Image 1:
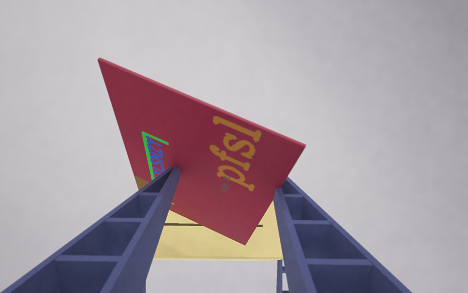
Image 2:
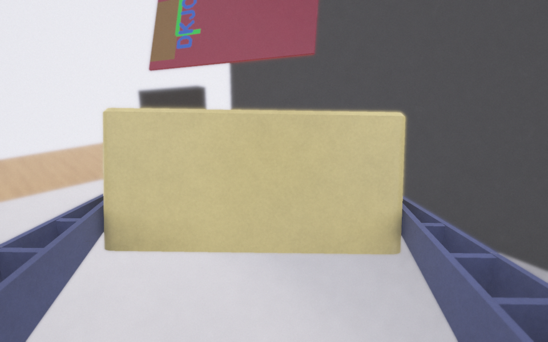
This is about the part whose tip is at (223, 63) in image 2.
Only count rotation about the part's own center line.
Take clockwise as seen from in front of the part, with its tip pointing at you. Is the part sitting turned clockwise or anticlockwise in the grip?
anticlockwise
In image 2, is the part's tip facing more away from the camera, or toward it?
toward
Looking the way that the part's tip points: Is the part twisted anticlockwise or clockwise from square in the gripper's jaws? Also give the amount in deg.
clockwise, 22°
